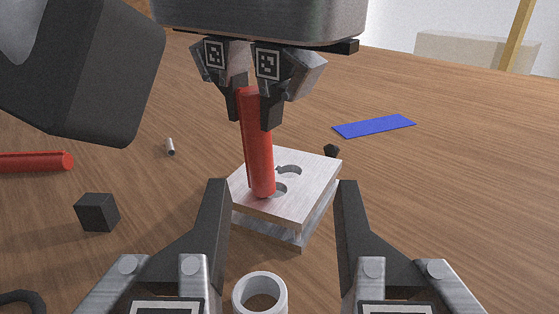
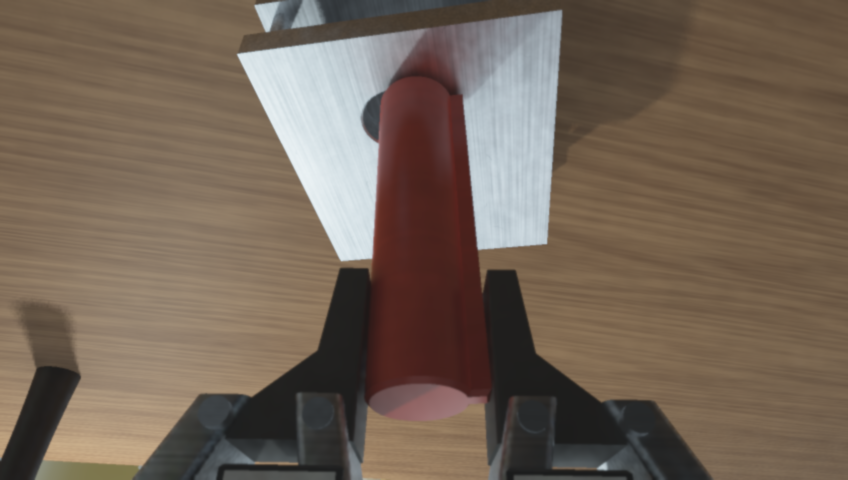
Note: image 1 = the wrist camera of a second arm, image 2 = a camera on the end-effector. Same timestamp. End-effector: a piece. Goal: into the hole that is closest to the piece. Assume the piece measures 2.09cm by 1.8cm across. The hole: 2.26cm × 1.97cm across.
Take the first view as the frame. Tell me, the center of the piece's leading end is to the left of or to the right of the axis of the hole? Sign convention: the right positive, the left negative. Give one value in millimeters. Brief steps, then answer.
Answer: Tip at (263, 190), hole at (273, 189)
Gap along the axis ≈ 0.8 mm
Pushed straight in, it lands at (264, 191)
Its miss has a component of 9.7 px to the left
Scale that way ≈ 1.35 px/mm
Offset = 9.7 / 1.35 = 7.2 mm
Answer: -7.2
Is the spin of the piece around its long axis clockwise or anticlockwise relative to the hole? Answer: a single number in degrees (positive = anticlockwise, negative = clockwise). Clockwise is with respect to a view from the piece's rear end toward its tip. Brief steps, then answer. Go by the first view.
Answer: Across its tip, its midline runs from (253, 187) to (275, 194)
Matched to the hole, that would run from (252, 187) to (275, 193)
So it's rolled about 2° clockwise
Answer: -2
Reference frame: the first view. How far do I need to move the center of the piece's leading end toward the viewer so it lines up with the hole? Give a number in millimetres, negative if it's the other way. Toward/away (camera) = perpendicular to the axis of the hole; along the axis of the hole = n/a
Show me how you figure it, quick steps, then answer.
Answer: The first view: tip at (263, 190), hole at (273, 189)
The second view: tip at (416, 104), hole at (399, 120)
Let g be the gap along the axis, d the offset away from the first view's camera, and s the offset to the right in the first view
s ≈ -7.2 mm
In the first view it looks -0.6 mm out along the axis: 0.81 g + 0.59 d + 0.01 s = -0.6
In the second view it looks 4.0 mm across the axis (right is positive): 0.68 d - 0.74 s = 4.0
Solving: g = 0.8 mm, d = -2.0 mm
Answer: -2.0
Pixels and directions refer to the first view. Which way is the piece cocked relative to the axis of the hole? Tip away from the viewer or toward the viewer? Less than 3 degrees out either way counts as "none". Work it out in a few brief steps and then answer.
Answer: If it were straight, the piece would be seen about 54° from end-on
It's seen about 53° from end-on
Its rear end leans 54 - 53 = 1° toward the viewer, so its tip points away from the viewer
Answer: none
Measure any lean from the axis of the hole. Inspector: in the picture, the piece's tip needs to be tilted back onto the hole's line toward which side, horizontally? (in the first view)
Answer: Left
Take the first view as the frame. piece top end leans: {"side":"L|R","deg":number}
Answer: {"side":"L","deg":2}
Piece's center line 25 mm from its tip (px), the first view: (260, 162)
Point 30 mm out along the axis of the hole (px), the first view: (272, 154)
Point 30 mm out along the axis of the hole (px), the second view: (396, 208)
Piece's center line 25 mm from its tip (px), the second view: (417, 174)
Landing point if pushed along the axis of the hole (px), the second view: (416, 102)
